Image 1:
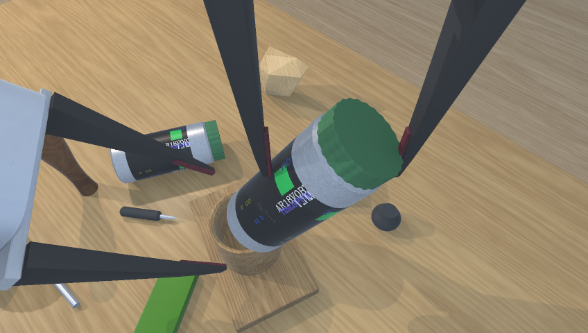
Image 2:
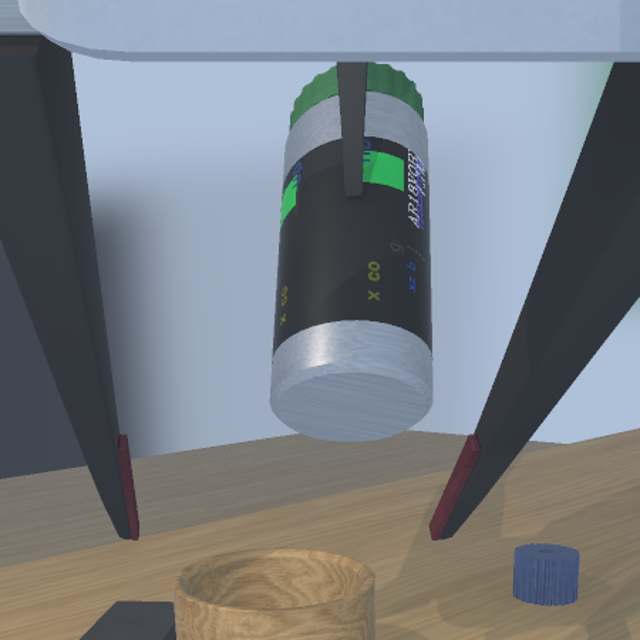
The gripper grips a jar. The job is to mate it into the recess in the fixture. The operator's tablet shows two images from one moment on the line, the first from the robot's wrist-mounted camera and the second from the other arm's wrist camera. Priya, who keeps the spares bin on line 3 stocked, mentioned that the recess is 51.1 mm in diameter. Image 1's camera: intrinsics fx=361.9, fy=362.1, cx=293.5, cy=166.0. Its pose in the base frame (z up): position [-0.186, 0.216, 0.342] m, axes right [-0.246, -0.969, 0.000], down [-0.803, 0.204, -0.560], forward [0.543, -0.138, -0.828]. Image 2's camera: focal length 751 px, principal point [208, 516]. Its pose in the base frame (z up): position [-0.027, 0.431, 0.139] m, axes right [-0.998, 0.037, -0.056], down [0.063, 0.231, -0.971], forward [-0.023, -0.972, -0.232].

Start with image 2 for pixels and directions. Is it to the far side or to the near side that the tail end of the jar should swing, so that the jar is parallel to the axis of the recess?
Near side
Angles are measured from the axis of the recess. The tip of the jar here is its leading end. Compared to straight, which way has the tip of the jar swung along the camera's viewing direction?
Toward the camera
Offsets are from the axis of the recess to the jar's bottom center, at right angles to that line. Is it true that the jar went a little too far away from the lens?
Yes
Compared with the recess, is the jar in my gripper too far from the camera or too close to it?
It's too far from the camera.
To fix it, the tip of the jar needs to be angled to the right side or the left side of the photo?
It needs to be angled to the right side.
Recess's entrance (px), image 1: [244, 219]
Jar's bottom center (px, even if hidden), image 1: [256, 219]
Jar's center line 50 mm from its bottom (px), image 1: [298, 189]
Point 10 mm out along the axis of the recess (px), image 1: [242, 213]
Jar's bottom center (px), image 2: [349, 410]
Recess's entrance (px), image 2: [272, 575]
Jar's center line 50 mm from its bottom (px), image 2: [352, 267]
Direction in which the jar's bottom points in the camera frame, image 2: [-0.08, 0.94, -0.33]
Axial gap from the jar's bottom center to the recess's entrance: 45.5 mm
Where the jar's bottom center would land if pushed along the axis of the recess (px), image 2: [351, 560]
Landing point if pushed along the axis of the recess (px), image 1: [261, 245]
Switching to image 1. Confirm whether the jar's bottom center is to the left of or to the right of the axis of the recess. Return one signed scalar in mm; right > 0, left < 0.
+9.0
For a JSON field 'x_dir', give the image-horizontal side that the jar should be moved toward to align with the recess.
left
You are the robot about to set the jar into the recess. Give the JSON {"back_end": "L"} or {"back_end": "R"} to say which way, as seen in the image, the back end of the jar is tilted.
{"back_end": "R"}
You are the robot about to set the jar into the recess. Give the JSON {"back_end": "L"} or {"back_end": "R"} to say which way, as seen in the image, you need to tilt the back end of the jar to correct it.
{"back_end": "L"}
